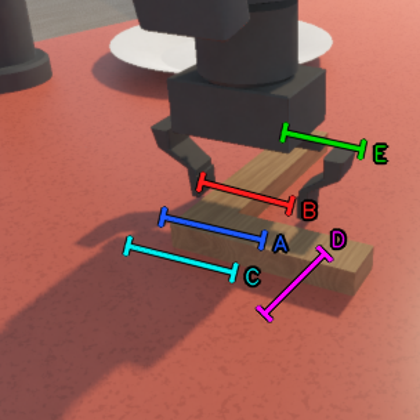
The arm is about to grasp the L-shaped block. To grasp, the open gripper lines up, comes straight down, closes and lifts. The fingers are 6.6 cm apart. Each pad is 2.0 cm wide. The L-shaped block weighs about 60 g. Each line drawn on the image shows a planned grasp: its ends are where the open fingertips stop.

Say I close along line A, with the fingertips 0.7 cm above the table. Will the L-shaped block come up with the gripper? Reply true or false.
false
